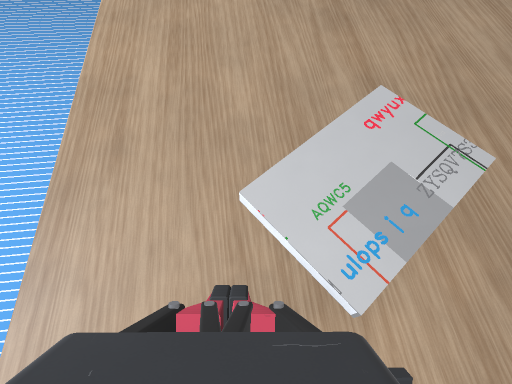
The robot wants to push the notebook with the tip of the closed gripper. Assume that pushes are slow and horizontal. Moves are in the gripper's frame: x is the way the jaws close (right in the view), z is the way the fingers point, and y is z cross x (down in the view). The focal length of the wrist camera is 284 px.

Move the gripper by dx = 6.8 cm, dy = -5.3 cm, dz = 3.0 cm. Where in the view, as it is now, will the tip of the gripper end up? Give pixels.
(341, 202)

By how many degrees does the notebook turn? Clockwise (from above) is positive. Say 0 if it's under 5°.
0
